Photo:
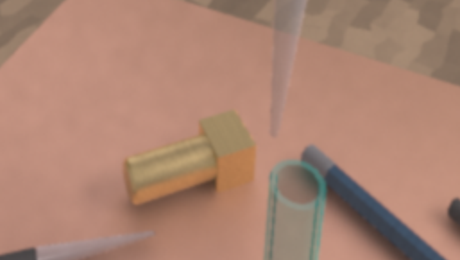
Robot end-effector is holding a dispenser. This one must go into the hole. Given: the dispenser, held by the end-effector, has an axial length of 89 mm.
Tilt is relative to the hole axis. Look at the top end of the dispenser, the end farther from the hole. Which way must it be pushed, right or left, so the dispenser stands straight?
Left

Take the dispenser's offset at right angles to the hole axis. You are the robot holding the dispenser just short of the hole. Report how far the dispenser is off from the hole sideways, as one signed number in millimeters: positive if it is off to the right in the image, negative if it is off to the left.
-6 mm

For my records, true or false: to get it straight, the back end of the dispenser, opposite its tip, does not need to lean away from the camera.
True

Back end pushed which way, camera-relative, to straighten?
Toward the camera.

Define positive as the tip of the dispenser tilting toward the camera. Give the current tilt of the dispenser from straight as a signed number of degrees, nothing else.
9.6
